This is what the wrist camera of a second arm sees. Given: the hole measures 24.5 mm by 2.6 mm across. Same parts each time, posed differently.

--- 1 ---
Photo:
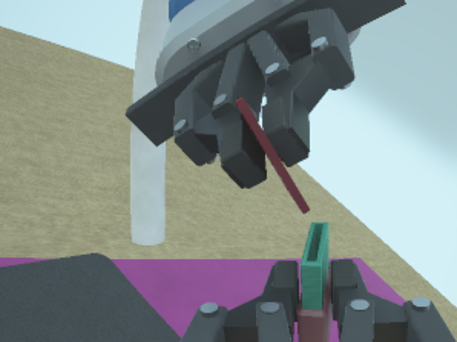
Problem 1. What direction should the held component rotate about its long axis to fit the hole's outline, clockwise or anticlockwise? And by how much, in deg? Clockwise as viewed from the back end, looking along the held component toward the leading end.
18 deg clockwise
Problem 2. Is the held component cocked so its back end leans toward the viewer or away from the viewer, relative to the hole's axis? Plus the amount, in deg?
4 deg away
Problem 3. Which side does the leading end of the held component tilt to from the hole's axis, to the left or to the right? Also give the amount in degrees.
28 deg right
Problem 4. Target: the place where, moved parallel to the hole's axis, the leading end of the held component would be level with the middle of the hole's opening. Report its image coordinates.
(301, 242)

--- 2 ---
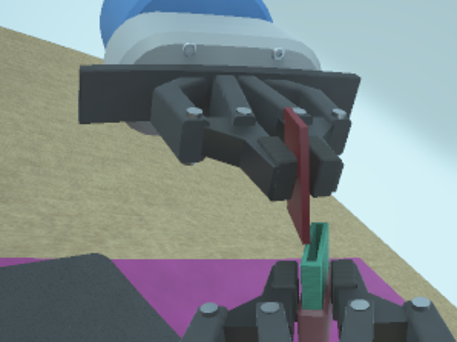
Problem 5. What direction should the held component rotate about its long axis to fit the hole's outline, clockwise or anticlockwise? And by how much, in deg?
18 deg clockwise
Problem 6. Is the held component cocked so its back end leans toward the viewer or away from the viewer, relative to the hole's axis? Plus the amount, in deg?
3 deg toward
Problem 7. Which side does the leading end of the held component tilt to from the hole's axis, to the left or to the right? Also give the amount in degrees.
0 deg
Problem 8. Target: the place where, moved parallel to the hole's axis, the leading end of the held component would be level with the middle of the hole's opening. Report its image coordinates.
(298, 234)

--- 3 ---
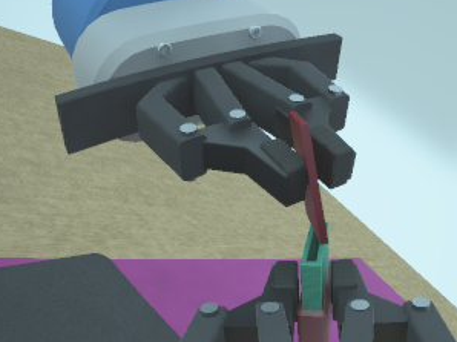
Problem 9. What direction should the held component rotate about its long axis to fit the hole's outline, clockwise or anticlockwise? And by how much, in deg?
16 deg clockwise
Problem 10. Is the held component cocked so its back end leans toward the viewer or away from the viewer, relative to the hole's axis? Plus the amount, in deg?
1 deg away
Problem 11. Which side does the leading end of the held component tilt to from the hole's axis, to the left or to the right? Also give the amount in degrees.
8 deg right
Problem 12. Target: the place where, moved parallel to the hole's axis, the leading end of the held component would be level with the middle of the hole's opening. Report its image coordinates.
(316, 237)
